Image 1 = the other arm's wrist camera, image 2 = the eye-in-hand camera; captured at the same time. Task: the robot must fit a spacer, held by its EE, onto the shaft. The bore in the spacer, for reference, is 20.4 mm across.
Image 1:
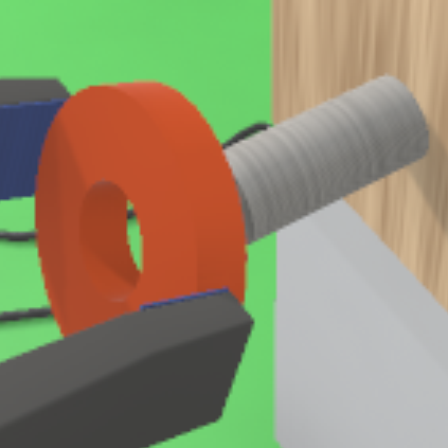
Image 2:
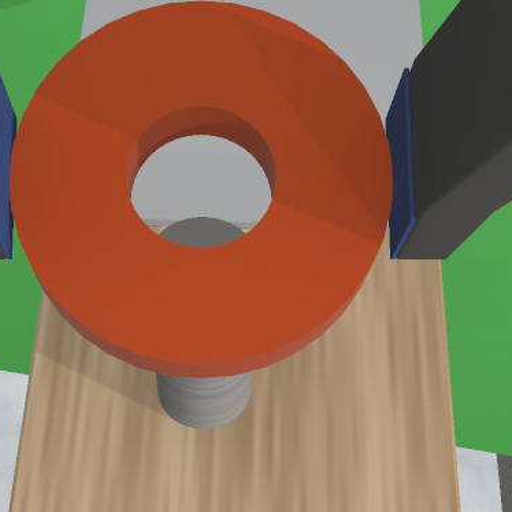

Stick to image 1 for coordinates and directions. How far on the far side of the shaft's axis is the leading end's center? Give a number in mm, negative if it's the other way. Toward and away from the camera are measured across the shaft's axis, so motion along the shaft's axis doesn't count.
0

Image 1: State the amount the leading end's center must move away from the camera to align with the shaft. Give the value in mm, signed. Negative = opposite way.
0

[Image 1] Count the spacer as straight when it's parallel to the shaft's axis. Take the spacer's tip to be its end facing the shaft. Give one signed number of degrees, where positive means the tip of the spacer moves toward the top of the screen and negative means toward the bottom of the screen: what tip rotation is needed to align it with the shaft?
13.6

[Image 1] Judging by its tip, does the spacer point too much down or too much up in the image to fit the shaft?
down

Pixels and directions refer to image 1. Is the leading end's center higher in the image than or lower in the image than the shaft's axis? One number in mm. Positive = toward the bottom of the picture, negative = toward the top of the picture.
0

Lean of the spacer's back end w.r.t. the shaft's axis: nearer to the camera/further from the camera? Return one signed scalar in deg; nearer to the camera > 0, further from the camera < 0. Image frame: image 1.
15.5

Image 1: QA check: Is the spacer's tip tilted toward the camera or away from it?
The tip is tilted 15.5° away from the camera.

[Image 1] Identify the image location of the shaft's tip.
[228, 200]

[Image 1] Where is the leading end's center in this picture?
[158, 232]

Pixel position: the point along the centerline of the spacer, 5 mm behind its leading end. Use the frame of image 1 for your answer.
[133, 236]

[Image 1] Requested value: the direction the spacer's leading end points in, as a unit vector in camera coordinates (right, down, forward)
[0.78, -0.05, 0.62]

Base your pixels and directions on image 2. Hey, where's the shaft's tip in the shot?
[202, 259]

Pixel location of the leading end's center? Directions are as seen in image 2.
[201, 200]

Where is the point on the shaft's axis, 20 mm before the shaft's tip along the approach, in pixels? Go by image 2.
[200, 171]

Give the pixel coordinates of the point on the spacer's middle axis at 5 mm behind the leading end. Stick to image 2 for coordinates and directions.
[201, 188]

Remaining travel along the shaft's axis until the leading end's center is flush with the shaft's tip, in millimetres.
14 mm

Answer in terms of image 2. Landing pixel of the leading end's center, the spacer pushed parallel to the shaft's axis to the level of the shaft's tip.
[202, 261]

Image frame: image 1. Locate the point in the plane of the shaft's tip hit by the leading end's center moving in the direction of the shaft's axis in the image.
[228, 198]
